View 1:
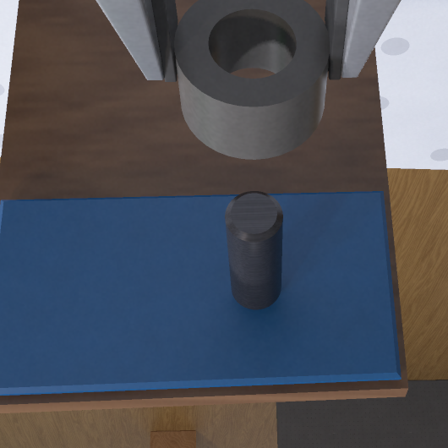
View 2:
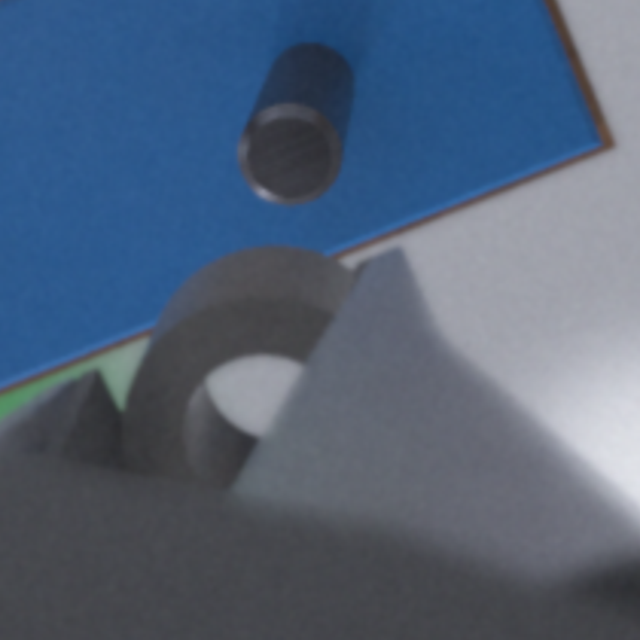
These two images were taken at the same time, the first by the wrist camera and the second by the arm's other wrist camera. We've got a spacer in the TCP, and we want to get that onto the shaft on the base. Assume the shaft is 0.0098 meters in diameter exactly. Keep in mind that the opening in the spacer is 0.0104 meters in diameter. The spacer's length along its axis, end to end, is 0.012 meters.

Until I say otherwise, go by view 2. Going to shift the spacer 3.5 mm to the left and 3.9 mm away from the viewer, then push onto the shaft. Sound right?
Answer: No. That move goes the wrong way. Move the spacer 3.5 mm to the left and 3.9 mm toward the viewer. Then slide it straight on.
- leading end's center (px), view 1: (253, 100)
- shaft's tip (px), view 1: (253, 213)
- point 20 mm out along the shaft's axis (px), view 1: (252, 150)
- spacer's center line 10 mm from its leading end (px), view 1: (252, 51)
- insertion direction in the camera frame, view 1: [-0.06, 0.46, 0.88]
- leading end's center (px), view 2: (278, 369)
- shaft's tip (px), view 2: (289, 157)
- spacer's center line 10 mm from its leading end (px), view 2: (266, 424)
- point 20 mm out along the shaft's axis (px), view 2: (270, 220)
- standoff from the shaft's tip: 40.8 mm
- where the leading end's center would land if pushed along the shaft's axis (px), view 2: (315, 205)
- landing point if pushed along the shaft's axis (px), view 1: (256, 240)
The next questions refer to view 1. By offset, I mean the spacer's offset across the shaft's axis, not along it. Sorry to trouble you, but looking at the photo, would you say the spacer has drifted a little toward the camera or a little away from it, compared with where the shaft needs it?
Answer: toward
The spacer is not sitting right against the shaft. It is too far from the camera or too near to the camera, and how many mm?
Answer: Too near to the camera, by 5.2 mm.
